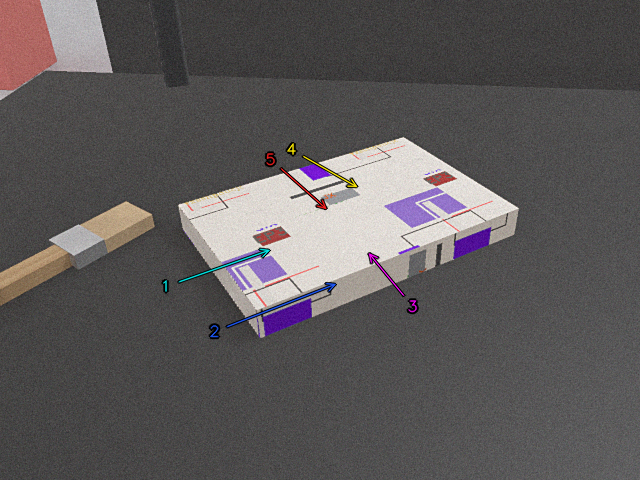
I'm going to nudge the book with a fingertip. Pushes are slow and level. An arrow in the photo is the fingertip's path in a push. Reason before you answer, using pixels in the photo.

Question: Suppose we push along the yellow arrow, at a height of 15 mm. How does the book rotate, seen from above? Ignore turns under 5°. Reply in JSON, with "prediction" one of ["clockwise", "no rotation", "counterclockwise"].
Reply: Center of mass: (344, 219)
Path: (303, 156) to (356, 186)
Looking along the push, its line passes 37 mm left of the center of mass.
Pushing on the left turns it clockwise.
Answer: {"prediction": "clockwise"}
